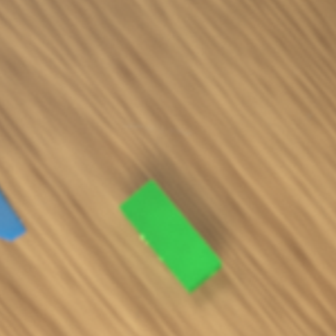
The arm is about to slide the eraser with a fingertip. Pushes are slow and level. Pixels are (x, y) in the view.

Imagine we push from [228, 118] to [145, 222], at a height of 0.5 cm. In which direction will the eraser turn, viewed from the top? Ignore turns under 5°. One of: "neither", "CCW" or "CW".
CCW

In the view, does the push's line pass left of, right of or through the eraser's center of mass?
Left of it

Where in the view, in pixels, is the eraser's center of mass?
[171, 237]

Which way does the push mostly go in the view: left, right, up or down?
down
